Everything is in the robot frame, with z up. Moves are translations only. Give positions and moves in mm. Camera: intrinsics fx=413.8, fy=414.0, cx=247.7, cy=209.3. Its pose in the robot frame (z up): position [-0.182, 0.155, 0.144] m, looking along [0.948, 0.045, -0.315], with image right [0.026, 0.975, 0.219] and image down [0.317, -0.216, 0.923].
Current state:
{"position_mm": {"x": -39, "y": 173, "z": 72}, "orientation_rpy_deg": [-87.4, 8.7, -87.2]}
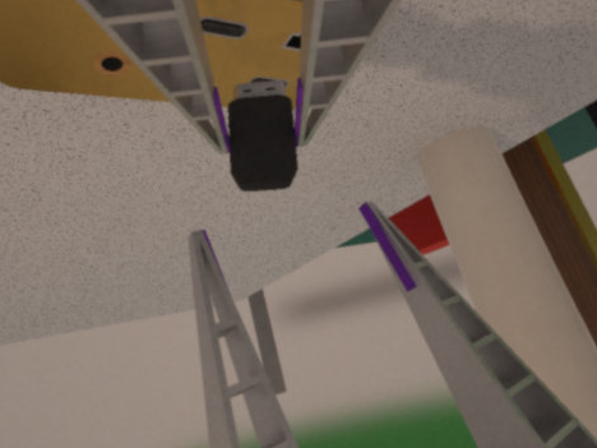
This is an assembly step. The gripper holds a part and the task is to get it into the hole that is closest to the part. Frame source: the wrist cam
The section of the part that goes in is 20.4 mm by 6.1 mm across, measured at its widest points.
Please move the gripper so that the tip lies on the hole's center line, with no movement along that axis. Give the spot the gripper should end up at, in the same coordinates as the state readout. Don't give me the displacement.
{"x": -41, "y": 165, "z": 72}
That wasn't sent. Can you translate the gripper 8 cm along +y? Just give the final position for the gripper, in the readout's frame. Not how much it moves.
{"x": -39, "y": 253, "z": 72}
